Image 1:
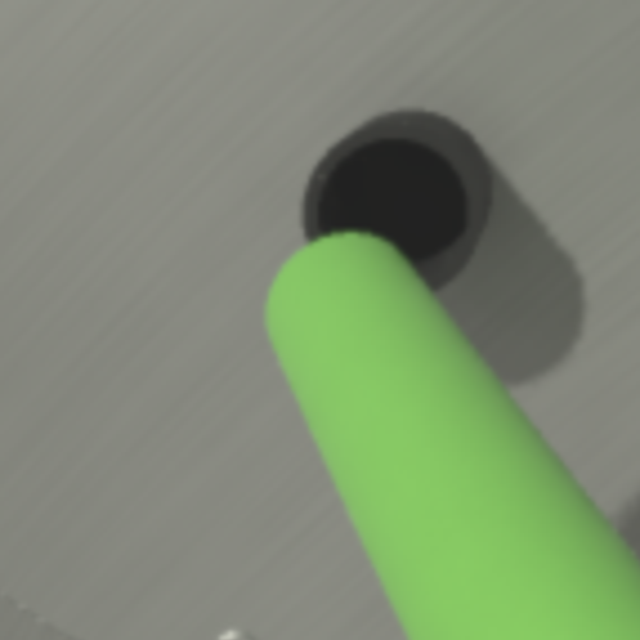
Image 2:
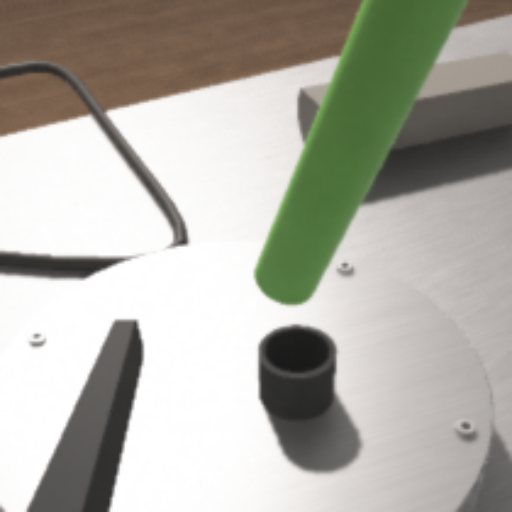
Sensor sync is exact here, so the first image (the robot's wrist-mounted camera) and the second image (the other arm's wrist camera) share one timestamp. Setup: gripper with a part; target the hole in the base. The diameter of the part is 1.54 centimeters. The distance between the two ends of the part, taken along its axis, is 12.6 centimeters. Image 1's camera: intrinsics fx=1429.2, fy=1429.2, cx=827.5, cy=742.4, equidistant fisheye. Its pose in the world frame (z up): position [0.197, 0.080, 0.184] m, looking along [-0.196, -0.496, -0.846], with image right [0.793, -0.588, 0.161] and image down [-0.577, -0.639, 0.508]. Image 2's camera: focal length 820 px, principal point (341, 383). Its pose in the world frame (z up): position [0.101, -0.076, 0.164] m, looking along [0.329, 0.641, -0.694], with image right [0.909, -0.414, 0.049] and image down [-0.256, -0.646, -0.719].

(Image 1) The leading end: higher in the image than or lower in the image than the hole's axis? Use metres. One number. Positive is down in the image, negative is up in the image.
0.0049
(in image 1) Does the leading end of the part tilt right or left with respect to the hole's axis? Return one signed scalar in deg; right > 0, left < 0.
-19
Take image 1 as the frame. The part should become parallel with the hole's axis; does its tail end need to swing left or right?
left
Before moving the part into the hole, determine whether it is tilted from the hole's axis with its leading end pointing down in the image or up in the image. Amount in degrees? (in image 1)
9 deg up
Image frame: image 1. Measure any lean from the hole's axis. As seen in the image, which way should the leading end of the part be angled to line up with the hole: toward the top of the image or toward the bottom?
bottom
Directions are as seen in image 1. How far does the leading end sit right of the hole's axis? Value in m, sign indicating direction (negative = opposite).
-0.0020
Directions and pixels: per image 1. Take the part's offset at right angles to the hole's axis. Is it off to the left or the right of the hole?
left
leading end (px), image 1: (343, 308)
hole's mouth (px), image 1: (392, 213)
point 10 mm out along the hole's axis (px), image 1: (380, 228)
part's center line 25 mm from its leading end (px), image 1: (403, 409)
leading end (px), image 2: (284, 279)
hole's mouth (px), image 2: (297, 350)
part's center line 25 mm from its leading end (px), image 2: (318, 208)
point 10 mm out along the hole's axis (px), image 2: (297, 321)
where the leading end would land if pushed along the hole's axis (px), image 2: (284, 361)
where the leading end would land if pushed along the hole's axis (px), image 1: (378, 256)
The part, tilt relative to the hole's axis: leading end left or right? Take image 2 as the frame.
left
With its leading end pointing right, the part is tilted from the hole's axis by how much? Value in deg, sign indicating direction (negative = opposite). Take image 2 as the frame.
-16
